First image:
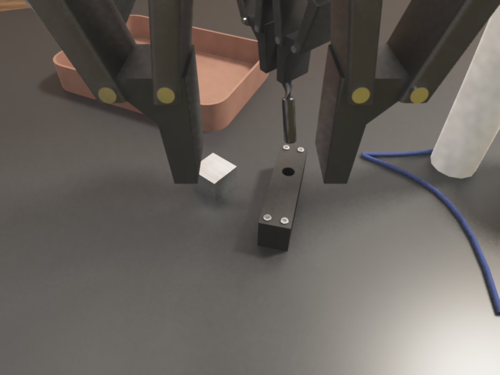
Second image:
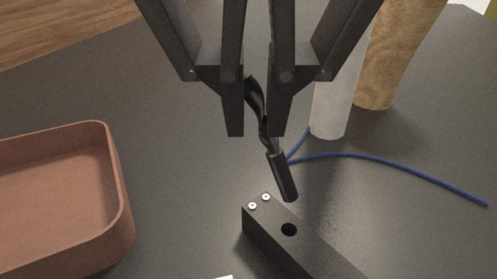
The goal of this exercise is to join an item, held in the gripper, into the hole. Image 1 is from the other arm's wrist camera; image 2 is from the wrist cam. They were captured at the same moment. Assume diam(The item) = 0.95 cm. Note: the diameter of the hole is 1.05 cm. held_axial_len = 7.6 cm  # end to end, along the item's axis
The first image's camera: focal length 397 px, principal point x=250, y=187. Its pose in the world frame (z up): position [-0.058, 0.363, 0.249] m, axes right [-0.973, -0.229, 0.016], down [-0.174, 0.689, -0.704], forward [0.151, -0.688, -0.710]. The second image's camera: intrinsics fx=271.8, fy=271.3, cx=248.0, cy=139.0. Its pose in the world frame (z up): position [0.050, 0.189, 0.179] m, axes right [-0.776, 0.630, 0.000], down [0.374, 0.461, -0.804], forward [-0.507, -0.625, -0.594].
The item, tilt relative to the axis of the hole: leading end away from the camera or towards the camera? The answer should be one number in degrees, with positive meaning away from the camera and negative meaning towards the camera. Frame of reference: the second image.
-3

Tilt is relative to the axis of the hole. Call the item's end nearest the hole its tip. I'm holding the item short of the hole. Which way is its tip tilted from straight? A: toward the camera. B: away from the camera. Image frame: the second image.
A

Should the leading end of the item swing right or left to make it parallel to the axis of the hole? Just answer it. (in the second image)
Left

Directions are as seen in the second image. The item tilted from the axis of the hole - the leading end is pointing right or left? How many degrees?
Right, 21°

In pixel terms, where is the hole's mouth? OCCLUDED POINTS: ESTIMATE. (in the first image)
x=288, y=171

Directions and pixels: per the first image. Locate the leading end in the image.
x=290, y=141

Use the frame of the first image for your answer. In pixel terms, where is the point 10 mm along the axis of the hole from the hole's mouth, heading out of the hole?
x=289, y=162

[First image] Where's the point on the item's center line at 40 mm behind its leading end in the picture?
x=287, y=89

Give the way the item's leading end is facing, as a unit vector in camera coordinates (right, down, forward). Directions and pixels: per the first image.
[0.09, 0.90, 0.42]

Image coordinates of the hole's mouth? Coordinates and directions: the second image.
x=288, y=229

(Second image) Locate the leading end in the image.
x=290, y=198

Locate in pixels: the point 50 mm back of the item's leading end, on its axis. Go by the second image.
x=264, y=125

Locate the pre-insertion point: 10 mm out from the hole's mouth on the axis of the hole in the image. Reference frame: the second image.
x=290, y=219

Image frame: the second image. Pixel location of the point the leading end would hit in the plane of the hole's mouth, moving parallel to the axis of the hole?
x=286, y=229

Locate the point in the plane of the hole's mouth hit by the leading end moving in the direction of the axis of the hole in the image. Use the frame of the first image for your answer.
x=287, y=170

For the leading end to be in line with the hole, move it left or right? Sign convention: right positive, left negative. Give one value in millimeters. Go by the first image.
1.0
